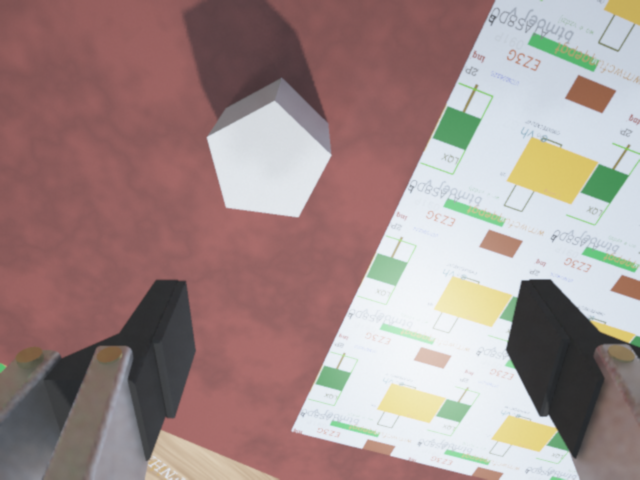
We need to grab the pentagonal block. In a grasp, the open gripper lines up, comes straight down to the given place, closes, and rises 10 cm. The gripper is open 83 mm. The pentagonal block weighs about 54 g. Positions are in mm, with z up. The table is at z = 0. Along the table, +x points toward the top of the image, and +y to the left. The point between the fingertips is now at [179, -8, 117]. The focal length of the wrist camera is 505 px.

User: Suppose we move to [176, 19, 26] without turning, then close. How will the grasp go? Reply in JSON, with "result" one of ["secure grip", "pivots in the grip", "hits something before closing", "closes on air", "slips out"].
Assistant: {"result": "secure grip"}
